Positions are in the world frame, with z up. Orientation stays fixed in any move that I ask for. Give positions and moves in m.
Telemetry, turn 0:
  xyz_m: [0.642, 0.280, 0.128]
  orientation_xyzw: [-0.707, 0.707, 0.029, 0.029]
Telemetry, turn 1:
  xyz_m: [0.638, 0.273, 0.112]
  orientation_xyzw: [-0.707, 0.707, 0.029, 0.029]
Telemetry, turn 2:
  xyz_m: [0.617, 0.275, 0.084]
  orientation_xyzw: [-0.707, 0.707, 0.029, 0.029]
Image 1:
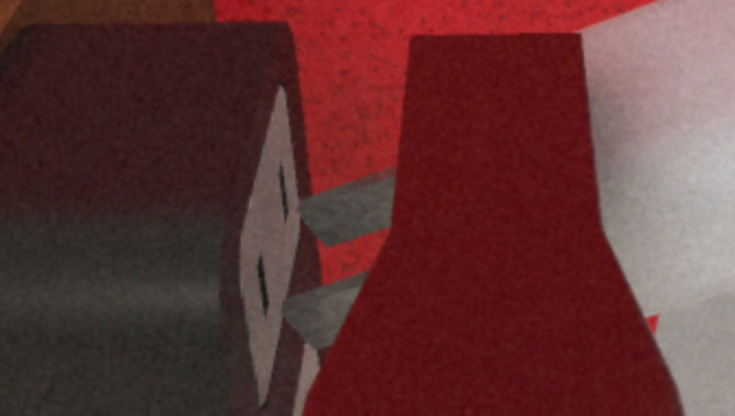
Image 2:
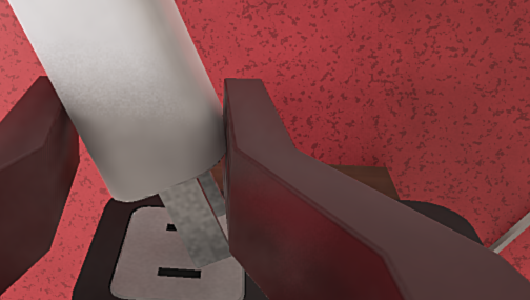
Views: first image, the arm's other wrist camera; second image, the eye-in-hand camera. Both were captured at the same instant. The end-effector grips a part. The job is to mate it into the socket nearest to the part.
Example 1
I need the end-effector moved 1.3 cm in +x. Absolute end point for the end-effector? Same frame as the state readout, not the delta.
[0.630, 0.275, 0.084]
